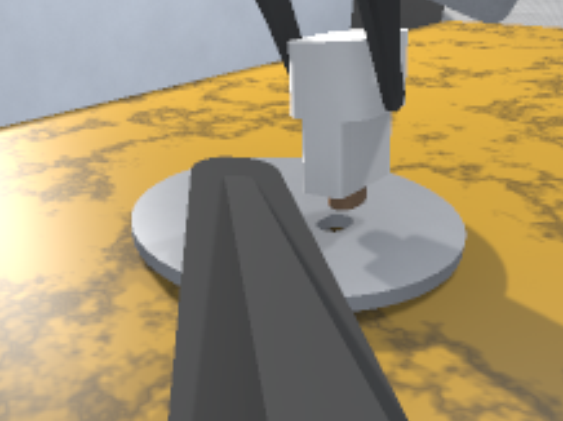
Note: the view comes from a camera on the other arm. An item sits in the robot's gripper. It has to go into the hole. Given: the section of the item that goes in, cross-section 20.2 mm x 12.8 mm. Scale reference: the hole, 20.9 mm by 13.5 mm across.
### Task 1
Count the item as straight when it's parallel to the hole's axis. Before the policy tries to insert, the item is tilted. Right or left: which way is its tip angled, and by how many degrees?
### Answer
Right, 5 degrees
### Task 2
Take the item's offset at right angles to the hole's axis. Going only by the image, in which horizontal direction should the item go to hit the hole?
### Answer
Leftward
